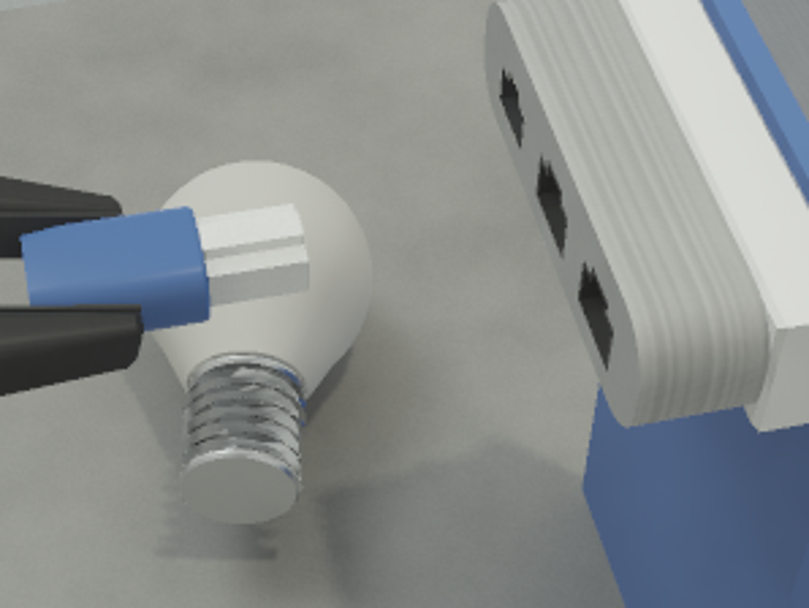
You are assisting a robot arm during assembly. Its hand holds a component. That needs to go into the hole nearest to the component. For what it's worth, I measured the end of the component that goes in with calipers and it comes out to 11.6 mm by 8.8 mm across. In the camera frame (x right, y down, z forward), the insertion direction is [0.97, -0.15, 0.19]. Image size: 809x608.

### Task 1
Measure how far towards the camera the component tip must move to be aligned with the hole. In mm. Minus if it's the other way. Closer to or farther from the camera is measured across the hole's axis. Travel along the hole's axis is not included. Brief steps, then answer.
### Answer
Tip at (301, 246), hole at (551, 206)
Gap along the axis ≈ 38.6 mm
Pushed straight in, it lands at (551, 206)
Its miss has a component of 0.1 px closer to the camera
Scale that way ≈ 1.7 px/mm
Offset = 0.1 / 1.7 = 0.1 mm
So: -0.1
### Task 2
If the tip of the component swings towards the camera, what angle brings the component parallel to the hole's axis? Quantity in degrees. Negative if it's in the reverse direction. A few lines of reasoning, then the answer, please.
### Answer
If it were straight, the component would be seen about 83° from end-on
It's seen about 83° from end-on
Its back end leans 83 - 83 = 0°
So: 0
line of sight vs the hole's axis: 75°
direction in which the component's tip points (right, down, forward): [0.97, -0.15, 0.19]
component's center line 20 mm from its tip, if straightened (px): (167, 268)
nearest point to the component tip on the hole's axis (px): (301, 246)
